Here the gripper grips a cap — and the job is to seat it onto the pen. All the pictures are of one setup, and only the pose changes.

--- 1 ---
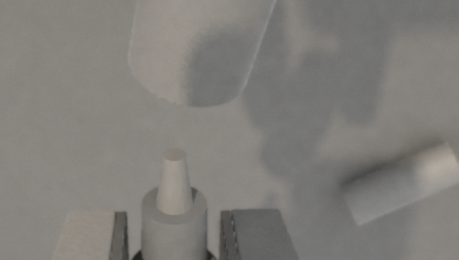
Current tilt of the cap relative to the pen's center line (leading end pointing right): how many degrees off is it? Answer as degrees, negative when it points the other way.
-11

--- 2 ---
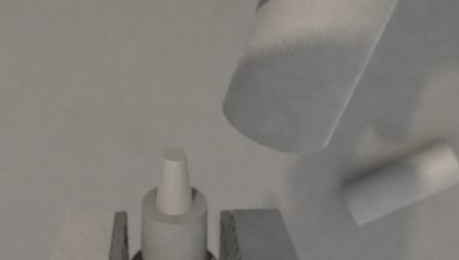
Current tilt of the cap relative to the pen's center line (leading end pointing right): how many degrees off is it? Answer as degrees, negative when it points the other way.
-15

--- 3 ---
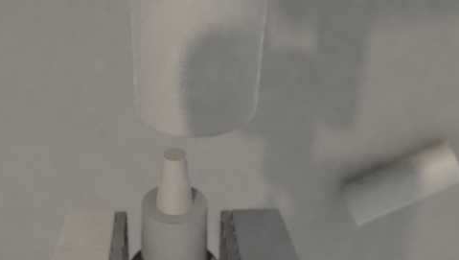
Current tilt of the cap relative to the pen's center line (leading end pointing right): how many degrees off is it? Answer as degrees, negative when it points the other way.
0

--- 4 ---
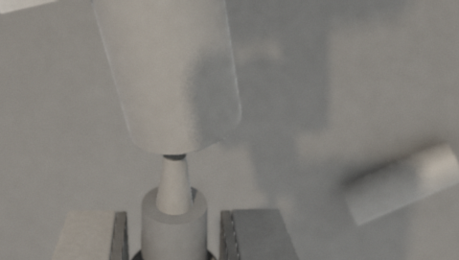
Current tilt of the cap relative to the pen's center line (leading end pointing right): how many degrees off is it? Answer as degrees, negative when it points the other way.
12

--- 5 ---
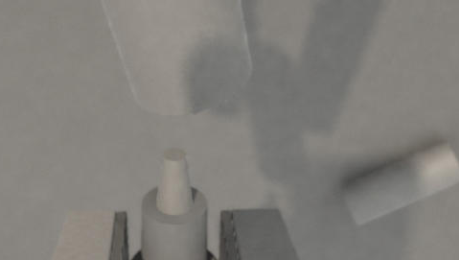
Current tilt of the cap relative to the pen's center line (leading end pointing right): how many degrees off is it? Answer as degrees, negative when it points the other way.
14

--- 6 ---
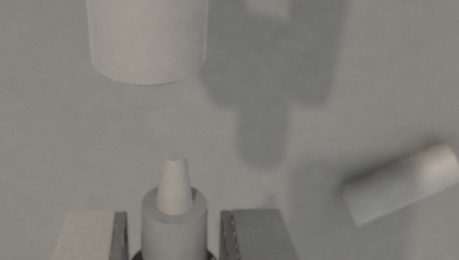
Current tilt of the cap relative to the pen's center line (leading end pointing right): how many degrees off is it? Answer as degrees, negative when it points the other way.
0

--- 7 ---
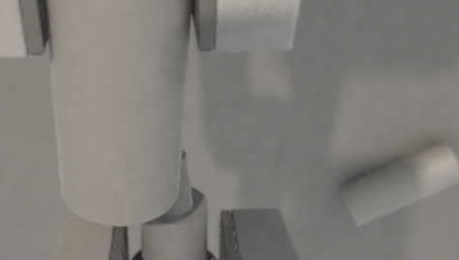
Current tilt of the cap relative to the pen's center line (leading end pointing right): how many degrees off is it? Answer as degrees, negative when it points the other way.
-3

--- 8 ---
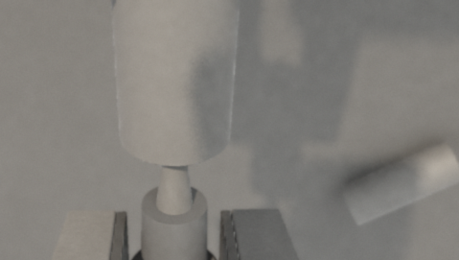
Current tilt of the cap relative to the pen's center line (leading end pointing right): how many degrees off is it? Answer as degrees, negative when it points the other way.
0
